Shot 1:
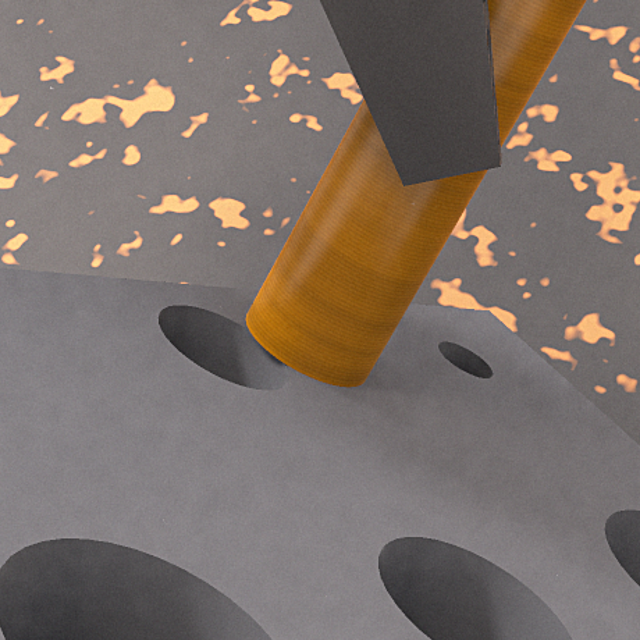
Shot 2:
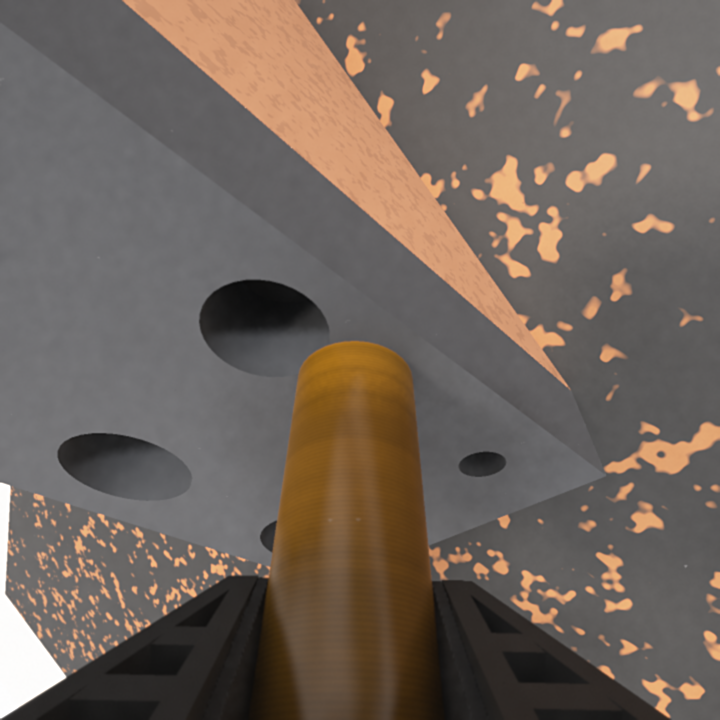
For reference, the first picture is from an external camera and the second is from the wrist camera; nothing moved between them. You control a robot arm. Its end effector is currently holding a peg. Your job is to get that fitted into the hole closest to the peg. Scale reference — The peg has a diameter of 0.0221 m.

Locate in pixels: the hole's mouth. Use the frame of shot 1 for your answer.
[224, 346]

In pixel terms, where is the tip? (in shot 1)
[306, 346]

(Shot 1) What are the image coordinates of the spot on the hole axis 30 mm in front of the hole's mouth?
[313, 183]

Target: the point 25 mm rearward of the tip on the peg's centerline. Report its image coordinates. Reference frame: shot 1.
[379, 218]

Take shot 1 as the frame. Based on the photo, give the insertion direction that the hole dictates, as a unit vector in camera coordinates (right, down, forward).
[-0.47, 0.80, 0.36]

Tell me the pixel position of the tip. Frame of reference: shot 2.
[355, 383]

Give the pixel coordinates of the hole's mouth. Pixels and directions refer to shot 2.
[265, 333]

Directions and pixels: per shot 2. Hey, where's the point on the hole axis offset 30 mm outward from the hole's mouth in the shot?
[228, 489]

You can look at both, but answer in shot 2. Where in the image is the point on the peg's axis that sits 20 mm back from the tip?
[353, 474]

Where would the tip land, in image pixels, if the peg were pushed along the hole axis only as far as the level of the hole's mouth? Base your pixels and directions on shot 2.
[355, 382]

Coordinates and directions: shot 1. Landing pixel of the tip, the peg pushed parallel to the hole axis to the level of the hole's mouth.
[306, 347]

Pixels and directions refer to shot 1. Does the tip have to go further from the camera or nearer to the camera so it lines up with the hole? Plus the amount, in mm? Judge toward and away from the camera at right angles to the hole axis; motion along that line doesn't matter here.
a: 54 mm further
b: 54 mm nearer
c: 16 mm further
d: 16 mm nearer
d

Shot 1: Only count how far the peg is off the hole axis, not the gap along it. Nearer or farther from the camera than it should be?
farther

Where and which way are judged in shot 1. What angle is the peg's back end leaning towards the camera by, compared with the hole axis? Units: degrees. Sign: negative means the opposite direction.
0

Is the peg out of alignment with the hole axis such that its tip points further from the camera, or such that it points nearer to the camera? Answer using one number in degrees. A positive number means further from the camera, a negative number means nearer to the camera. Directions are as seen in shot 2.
0

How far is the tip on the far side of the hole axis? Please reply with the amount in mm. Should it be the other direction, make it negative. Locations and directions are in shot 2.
10

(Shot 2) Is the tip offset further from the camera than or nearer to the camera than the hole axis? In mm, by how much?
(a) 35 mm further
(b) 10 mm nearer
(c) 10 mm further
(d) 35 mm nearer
c
